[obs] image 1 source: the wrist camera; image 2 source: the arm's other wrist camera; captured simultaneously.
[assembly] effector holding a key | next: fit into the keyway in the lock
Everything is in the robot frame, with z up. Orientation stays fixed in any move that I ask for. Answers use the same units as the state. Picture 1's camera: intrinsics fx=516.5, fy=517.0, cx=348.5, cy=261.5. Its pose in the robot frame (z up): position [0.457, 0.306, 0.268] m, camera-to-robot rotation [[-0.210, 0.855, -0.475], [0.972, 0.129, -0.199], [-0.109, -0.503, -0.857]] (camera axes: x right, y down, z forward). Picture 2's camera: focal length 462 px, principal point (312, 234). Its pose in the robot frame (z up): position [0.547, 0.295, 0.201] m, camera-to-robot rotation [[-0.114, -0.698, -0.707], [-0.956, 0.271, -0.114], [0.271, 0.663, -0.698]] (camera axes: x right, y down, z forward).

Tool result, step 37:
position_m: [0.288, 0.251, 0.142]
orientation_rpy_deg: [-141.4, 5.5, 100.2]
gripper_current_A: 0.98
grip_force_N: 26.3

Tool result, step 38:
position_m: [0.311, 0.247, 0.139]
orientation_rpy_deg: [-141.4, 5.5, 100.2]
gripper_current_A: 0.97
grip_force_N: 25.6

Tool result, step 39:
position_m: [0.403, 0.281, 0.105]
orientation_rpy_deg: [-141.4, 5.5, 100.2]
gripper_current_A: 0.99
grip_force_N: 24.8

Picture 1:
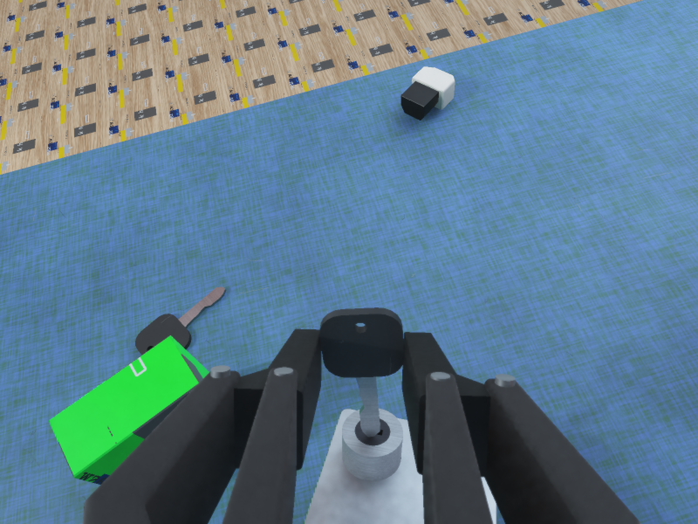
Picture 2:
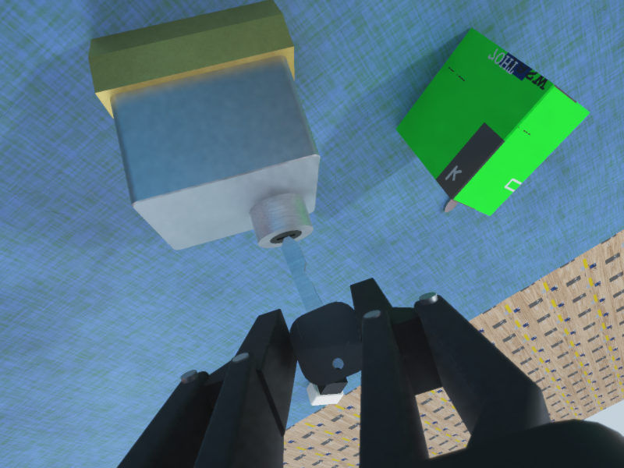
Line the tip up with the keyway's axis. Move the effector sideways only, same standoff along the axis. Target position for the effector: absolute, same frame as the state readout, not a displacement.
[0.401, 0.281, 0.104]
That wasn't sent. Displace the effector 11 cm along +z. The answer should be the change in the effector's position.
[0.000, 0.000, 0.110]
